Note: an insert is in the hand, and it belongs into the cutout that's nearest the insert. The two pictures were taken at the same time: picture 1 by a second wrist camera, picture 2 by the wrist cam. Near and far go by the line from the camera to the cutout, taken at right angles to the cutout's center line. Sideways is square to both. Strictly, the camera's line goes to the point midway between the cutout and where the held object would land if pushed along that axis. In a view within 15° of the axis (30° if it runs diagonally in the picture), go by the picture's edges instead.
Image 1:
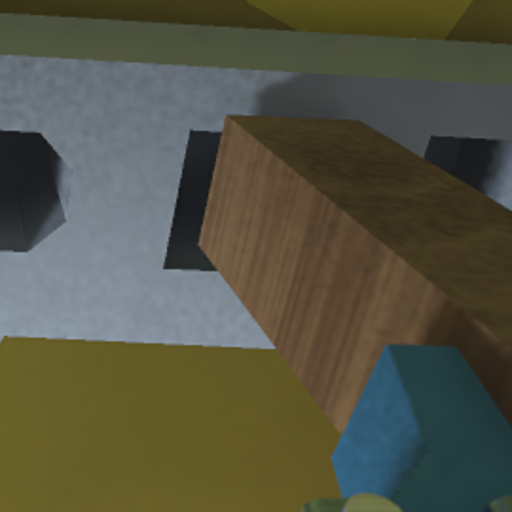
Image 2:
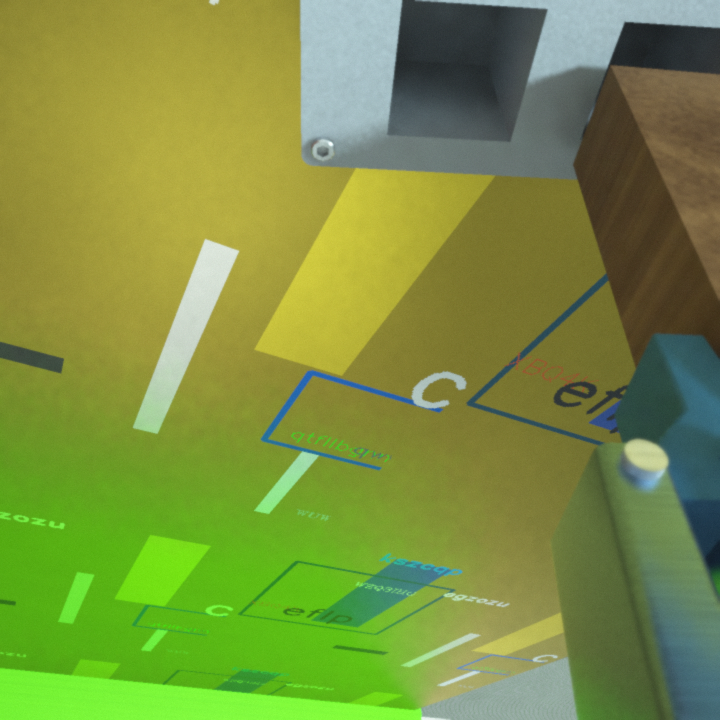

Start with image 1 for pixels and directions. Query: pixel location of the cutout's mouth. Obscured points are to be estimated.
(247, 206)

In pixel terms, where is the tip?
(276, 184)

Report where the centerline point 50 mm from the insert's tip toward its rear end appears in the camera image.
(409, 303)

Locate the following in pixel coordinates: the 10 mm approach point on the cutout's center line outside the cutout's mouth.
(262, 225)

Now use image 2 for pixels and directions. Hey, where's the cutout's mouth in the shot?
(659, 88)

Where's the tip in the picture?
(642, 122)

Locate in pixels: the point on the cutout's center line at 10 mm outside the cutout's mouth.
(673, 110)

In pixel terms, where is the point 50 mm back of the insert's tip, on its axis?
(709, 263)

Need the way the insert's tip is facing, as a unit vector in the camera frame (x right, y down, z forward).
[0.06, -0.77, 0.64]

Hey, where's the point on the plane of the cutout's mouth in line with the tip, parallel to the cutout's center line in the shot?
(636, 112)

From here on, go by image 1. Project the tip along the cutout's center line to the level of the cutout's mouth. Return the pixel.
(268, 176)

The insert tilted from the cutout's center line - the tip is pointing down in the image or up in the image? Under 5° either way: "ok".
ok

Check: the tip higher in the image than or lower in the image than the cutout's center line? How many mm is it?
Higher, 6 mm

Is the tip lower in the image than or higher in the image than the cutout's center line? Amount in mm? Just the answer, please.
Higher, 6 mm

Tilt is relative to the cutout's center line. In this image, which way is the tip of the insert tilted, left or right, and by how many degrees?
Left, 3 degrees

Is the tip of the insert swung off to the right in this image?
No.
